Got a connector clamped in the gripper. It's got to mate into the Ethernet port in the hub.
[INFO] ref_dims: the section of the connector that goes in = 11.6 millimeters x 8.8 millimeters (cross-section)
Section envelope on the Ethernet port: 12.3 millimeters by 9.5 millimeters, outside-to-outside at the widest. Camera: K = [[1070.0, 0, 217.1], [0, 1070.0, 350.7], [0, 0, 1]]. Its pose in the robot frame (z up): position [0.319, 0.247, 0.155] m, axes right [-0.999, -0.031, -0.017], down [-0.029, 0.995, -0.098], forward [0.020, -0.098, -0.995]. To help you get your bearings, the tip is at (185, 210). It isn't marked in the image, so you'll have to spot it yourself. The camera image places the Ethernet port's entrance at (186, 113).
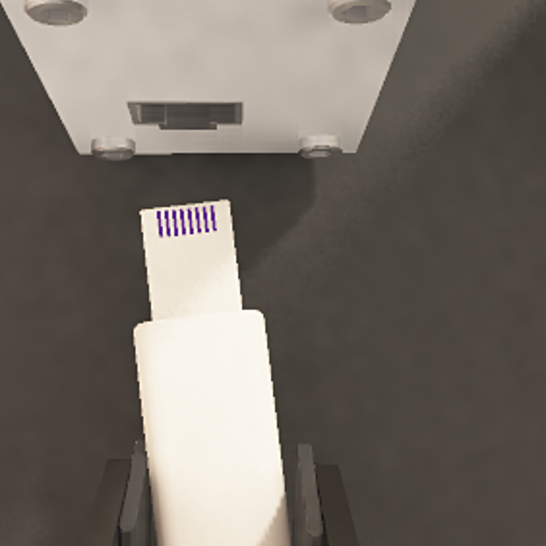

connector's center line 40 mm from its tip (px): (220, 511)
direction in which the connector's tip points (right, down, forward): [-0.12, -0.99, 0.10]
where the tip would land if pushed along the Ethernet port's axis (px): (185, 135)
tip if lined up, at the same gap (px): (186, 193)
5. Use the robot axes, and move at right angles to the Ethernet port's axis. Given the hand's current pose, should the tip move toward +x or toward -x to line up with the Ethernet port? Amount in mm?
-x, 1 mm
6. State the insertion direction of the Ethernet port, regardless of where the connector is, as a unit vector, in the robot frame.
[0.03, -1.00, 0.00]
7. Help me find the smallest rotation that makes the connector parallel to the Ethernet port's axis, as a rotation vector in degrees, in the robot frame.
[0, 0, -7]
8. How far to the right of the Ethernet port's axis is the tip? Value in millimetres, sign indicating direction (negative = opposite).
0
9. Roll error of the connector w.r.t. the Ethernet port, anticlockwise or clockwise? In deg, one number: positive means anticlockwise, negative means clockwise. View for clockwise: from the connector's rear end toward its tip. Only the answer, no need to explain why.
-1
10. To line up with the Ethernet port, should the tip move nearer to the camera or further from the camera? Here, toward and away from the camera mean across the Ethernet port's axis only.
nearer
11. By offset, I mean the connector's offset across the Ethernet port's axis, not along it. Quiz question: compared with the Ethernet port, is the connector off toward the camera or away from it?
Away from it
